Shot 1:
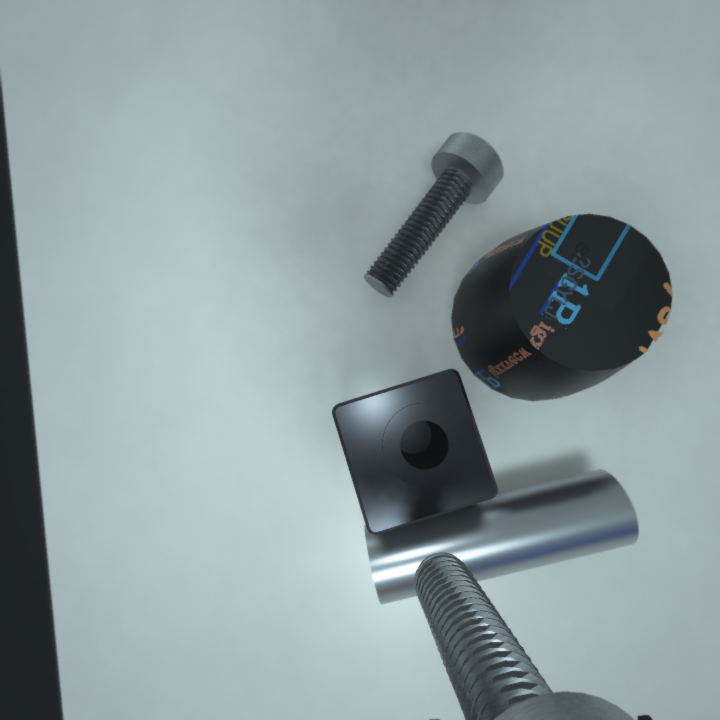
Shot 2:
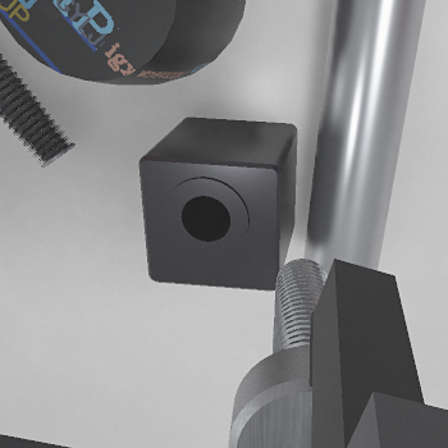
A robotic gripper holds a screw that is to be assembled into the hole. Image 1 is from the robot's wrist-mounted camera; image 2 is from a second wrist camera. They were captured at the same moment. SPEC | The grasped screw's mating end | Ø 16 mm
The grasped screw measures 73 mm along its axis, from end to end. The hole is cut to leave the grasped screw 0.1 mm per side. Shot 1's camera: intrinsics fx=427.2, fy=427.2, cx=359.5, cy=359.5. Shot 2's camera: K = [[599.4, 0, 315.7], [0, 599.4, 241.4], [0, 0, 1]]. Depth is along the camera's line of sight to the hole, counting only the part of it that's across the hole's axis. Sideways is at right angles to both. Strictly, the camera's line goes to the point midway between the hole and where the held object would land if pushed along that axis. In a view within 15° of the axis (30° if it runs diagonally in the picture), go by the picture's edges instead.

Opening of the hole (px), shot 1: (424,444)
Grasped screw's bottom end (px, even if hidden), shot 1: (441,579)
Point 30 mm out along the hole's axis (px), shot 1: (437,456)
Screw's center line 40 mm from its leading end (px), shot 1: (498,688)
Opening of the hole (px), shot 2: (206,219)
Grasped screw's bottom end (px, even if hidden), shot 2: (302,281)
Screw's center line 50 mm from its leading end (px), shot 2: (307,379)
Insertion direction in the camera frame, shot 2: [0.08, -0.43, 0.90]
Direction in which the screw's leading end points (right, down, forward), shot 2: [-0.04, -0.37, 0.93]
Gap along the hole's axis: 20.6 mm
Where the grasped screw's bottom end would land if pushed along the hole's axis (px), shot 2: (308,250)
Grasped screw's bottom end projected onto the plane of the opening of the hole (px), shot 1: (431,553)
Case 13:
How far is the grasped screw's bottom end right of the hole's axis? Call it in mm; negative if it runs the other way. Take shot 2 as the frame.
34.8
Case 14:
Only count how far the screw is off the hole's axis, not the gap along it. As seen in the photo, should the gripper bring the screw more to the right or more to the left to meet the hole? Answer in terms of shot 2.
It should bring it more to the left.
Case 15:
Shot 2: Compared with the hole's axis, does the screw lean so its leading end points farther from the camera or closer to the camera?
Farther
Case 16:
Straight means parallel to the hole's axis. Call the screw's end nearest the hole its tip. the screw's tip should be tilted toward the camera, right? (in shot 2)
yes
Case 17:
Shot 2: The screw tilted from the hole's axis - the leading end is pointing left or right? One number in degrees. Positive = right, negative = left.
-5
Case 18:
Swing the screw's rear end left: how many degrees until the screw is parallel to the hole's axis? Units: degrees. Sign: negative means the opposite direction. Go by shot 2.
5
